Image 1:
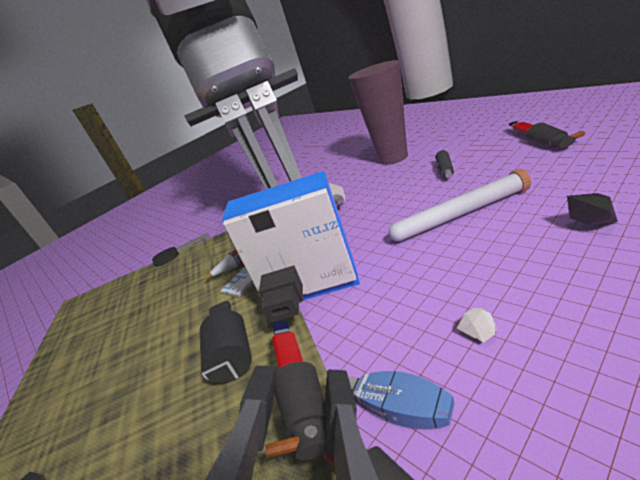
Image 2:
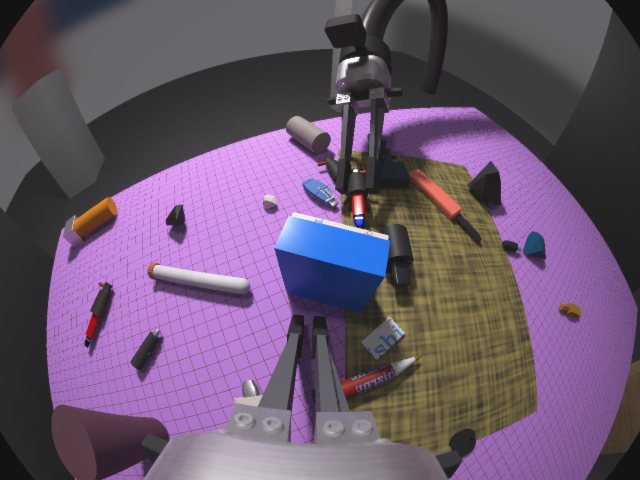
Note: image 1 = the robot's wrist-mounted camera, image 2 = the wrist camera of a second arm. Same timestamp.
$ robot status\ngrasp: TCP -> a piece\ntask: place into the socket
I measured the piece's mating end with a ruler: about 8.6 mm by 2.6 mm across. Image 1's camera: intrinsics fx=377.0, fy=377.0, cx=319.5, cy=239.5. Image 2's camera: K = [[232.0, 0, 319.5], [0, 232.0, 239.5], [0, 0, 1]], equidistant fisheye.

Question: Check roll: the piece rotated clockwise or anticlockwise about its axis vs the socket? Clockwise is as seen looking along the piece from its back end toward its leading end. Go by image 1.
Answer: clockwise

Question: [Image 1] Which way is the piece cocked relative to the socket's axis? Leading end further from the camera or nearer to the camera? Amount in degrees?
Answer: further, 6°

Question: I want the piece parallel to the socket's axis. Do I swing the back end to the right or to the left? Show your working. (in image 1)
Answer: Leading end at (279,323)
50 mm back along its center line: (299,396)
If it were straight, that would be at (275,406)
The difference has a component of 23.9 px to the right
At about 2.41 px/mm, that's 23.9 / 2.41 = 9.9 mm
Its back end leans asin(9.9 / 50) = 11° that way, so its leading end points to the left
So: left

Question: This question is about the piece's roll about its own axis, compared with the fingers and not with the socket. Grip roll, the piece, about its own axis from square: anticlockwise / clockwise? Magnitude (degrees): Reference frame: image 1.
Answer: anticlockwise, 6°
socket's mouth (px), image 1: (280,311)
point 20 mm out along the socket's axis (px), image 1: (279,337)
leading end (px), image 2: (359,226)
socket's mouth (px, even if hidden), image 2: (357,234)
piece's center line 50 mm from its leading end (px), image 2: (357,186)
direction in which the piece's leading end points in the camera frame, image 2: [-0.06, 0.84, -0.54]
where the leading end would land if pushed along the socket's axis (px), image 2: (357,234)
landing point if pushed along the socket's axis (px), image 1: (280,311)

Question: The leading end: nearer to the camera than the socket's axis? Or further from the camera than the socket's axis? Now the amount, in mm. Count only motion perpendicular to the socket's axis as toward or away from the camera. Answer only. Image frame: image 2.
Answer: further, 0.2 mm
